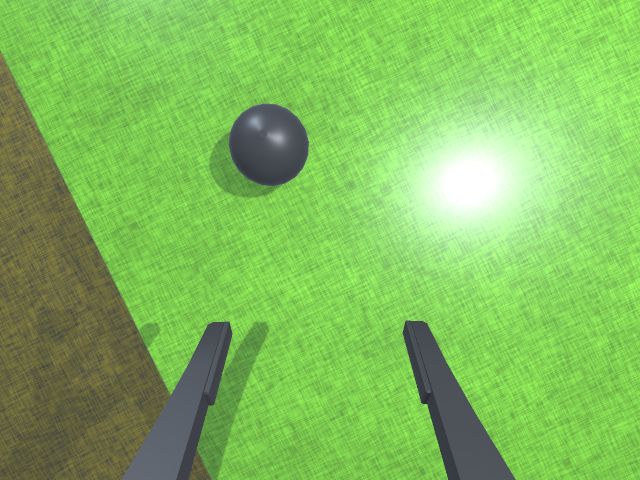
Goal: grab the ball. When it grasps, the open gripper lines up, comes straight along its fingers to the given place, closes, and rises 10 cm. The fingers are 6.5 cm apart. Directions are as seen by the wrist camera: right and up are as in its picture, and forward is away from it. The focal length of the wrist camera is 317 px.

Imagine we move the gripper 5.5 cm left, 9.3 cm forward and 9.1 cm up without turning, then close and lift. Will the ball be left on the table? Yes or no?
Yes

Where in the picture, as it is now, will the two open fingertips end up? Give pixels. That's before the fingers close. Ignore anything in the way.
(187, 153) and (285, 153)

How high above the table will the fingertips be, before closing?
2.9 cm
